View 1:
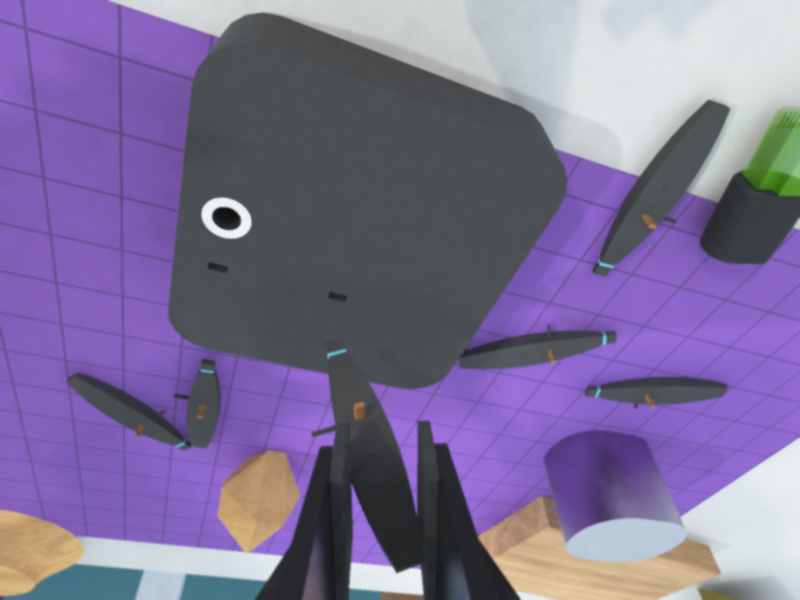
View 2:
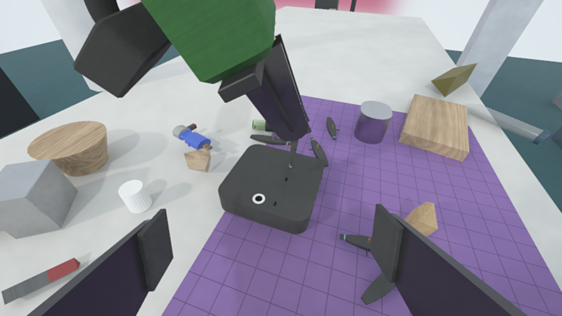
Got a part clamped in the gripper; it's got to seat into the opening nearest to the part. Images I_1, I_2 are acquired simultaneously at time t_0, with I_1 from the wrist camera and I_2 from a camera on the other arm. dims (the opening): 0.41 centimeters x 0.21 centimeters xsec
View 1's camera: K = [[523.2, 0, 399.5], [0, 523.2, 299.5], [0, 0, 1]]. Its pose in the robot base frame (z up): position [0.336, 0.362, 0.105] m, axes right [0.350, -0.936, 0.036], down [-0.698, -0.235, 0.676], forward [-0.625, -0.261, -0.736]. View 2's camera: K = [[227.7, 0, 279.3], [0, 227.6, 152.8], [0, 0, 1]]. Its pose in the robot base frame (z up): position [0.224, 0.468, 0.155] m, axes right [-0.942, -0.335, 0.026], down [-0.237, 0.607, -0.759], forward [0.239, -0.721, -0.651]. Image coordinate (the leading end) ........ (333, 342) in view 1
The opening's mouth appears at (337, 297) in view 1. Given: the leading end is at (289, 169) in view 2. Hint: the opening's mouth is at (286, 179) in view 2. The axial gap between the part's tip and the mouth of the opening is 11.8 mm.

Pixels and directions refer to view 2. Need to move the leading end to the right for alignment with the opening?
No
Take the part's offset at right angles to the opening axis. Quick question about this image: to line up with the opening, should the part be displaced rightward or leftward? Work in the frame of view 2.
It should be displaced leftward.
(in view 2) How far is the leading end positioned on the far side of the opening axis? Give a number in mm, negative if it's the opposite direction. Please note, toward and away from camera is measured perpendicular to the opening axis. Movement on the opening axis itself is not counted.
-0.3
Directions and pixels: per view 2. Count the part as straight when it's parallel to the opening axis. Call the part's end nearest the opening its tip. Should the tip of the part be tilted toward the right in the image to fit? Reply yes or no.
yes
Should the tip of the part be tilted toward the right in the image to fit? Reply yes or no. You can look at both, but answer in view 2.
yes
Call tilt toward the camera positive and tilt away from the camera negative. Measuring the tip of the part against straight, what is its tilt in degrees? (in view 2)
+18°
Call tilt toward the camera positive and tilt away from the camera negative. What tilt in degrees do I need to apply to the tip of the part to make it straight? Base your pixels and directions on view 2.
-18°
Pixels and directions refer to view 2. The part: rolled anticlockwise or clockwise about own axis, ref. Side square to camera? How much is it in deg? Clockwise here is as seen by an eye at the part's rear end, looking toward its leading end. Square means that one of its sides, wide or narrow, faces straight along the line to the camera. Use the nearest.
Hard to tell from this view: somewhere between 10° clockwise and 58° anticlockwise. I'd look again from closer, or from another side.
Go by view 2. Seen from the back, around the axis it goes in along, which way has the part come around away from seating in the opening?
Counterclockwise
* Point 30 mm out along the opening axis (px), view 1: (329, 408)
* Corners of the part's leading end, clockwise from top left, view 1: (323, 342), (341, 337), (342, 342), (324, 347)
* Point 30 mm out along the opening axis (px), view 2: (288, 151)
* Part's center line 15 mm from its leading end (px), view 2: (292, 151)
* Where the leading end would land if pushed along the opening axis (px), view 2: (289, 179)
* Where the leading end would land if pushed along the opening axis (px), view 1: (336, 304)
